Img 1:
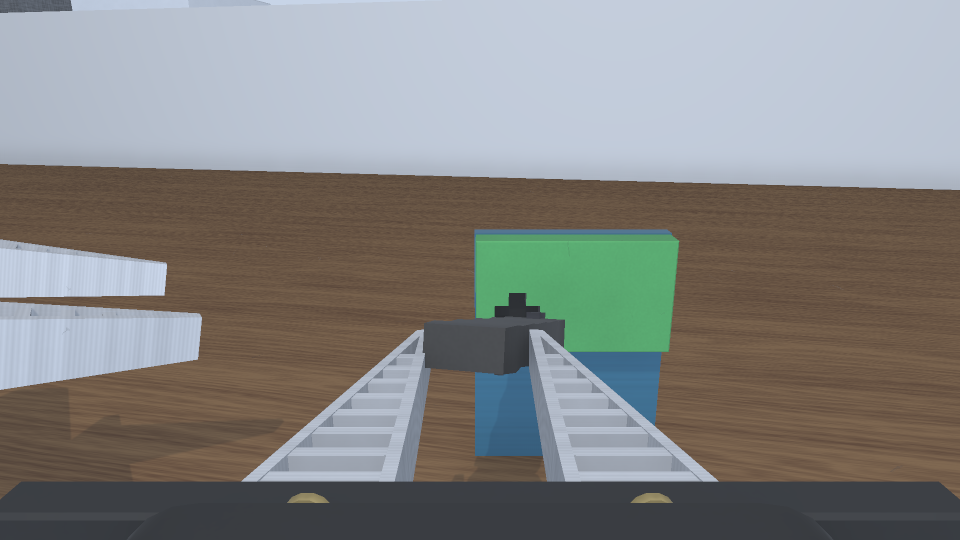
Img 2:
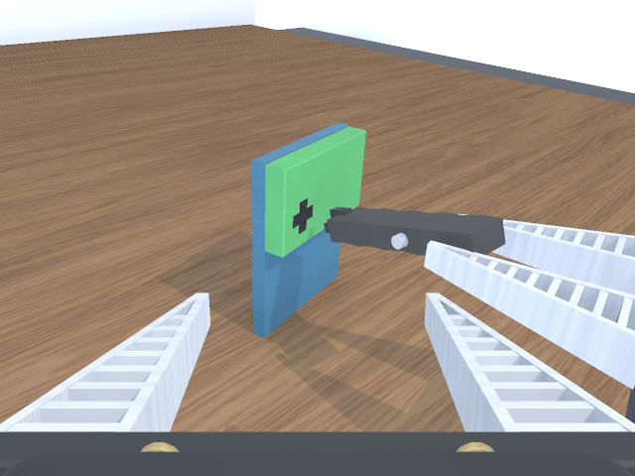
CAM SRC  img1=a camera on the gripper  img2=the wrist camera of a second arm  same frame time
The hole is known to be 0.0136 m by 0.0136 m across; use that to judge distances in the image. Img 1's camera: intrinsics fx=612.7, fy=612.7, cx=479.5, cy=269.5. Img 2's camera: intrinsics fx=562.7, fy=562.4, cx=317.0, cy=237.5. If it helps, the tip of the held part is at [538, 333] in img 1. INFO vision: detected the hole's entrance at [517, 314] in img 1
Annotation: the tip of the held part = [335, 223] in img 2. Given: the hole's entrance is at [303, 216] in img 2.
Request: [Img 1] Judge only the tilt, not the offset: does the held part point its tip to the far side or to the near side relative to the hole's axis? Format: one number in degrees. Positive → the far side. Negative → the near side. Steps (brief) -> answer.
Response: Tip at [538, 333]
50 mm back along its center line: [490, 342]
If it were straight, that would be at [560, 425]
The difference has a component of 83.2 px to the near side
At about 4.41 px/mm, that's 83.2 / 4.41 = 18.9 mm
Its tail end leans asin(18.9 / 50) = 22° that way, so its tip points to the far side
So: 22

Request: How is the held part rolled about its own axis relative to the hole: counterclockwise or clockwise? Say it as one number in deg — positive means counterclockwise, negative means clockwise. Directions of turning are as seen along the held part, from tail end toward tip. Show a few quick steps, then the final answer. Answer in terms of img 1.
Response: Across its tip, its midline runs from [537, 353] to [539, 313]
Matched to the hole, that would run from [537, 353] to [539, 313]
So it's rolled about 0°
So: 0

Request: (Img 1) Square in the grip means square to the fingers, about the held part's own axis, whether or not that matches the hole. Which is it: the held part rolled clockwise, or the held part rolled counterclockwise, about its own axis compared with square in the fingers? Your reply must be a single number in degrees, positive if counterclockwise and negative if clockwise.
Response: -3

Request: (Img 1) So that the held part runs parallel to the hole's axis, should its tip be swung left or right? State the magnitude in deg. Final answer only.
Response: Left, 12°

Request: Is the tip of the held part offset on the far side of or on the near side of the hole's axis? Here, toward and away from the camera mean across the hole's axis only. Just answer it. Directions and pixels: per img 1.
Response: Far side

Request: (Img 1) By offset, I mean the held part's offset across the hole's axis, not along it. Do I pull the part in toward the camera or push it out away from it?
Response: Pull it in toward the camera, 2.6 mm.
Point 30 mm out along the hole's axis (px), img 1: [524, 355]
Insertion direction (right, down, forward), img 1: [0.00, -0.28, 0.96]
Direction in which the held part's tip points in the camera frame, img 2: [-0.62, -0.09, 0.78]
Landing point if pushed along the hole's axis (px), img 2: [310, 214]
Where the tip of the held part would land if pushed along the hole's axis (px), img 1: [535, 318]
